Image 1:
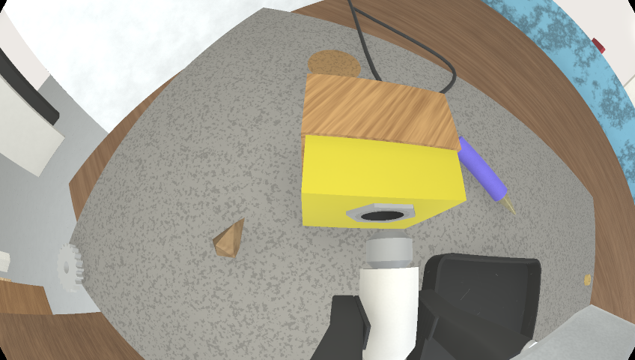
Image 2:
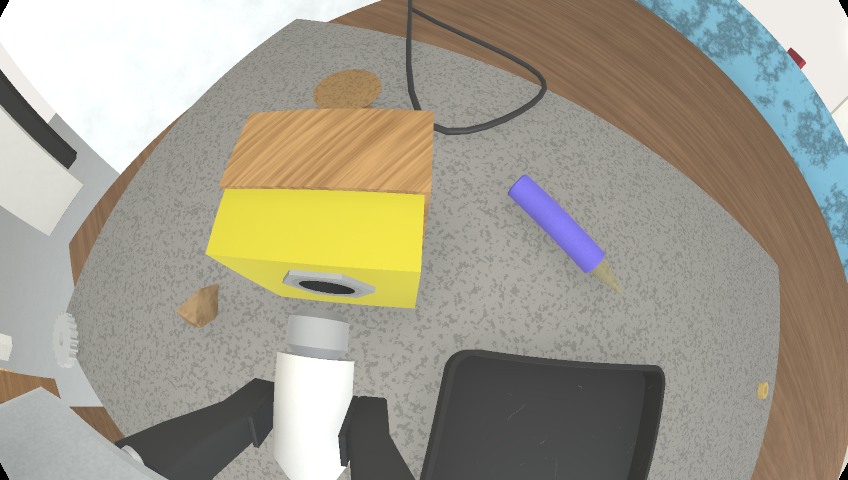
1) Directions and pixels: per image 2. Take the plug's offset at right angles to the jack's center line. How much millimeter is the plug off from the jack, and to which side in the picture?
1.2 mm to the left
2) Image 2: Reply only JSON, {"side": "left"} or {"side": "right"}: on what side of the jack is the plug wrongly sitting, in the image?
{"side": "left"}
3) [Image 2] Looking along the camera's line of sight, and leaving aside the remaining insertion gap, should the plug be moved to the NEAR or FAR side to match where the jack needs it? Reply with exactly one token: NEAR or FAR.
FAR
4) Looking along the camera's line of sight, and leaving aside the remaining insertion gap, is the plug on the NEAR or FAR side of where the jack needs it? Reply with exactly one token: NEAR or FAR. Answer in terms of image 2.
NEAR
